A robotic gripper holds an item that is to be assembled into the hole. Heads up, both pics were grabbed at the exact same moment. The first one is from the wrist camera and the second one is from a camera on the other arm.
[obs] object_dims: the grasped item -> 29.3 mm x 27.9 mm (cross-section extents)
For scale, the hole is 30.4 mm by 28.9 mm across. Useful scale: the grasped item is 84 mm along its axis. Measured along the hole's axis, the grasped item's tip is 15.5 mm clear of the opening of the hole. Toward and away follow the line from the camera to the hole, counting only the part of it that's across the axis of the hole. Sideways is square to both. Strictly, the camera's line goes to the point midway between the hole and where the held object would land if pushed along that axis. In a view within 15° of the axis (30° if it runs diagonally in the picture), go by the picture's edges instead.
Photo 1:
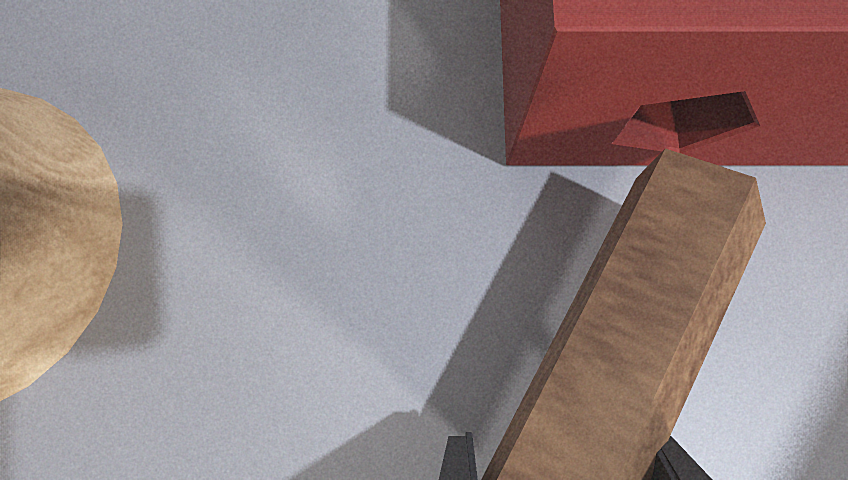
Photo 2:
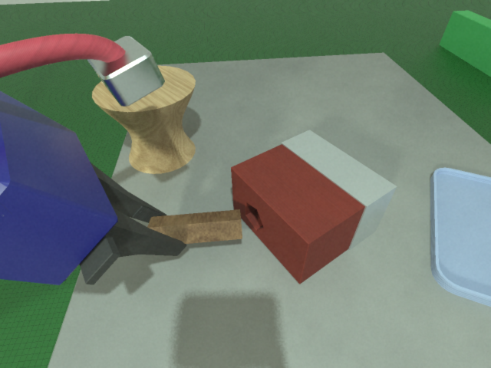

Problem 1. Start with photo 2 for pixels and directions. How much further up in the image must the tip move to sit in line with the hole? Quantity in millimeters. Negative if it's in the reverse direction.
1.4
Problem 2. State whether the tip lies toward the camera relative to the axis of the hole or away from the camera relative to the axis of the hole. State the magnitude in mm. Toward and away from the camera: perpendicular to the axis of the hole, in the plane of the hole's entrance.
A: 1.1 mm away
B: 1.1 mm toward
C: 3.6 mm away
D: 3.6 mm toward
B
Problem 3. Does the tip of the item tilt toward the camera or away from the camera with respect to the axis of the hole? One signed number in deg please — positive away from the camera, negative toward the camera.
-18
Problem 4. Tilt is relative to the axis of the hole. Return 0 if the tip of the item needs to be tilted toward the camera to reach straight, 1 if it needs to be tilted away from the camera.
1
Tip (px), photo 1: (701, 190)
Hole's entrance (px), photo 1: (685, 126)
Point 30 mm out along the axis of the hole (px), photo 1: (700, 253)
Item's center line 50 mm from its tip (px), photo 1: (603, 391)
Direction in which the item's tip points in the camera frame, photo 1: [0.50, -0.84, 0.21]
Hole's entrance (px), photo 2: (253, 217)
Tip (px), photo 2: (241, 225)
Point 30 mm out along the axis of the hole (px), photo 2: (227, 231)
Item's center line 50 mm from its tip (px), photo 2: (188, 230)
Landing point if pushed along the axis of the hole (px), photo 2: (254, 218)
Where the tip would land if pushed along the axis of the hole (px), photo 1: (693, 125)
